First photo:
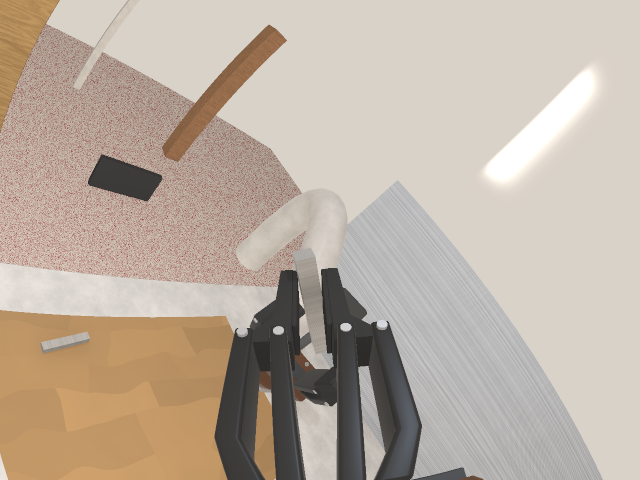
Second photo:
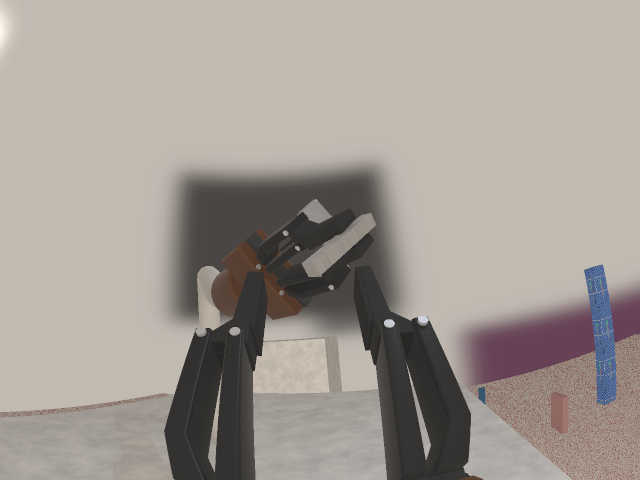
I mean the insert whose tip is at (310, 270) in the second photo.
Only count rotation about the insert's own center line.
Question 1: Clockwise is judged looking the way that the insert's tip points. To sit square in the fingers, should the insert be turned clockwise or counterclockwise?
Clockwise
